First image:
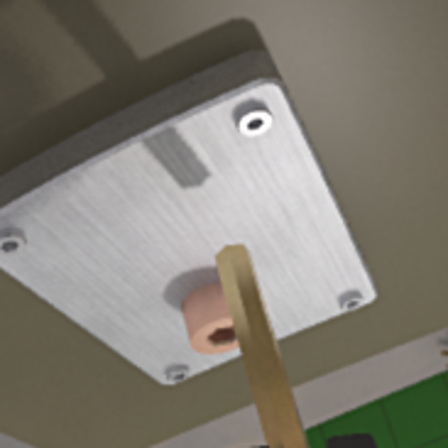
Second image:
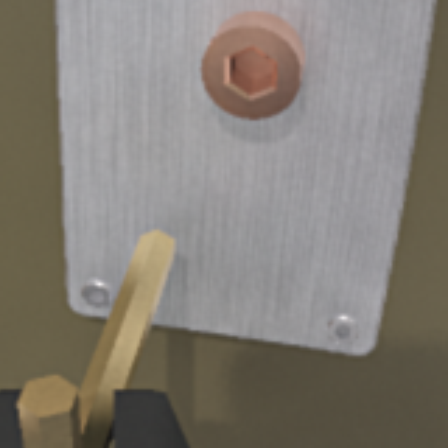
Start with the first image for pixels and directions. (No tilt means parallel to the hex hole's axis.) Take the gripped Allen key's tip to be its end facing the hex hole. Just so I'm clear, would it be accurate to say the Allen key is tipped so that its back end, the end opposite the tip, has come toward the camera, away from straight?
Yes
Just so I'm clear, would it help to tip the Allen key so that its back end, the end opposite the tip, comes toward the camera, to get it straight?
No
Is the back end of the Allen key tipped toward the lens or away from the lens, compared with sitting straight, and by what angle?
Toward the lens, 5°
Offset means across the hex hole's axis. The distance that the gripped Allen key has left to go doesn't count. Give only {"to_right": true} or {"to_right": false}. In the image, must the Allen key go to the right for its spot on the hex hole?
{"to_right": false}
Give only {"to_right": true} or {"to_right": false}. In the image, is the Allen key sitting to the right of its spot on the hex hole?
{"to_right": true}
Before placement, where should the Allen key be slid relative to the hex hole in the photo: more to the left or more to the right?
It should be slid more to the left.
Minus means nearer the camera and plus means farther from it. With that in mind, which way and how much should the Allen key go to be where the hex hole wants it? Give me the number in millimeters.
+27.3 mm
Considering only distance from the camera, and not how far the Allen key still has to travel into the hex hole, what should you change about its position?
Move it farther from the camera
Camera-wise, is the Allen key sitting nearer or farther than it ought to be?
nearer
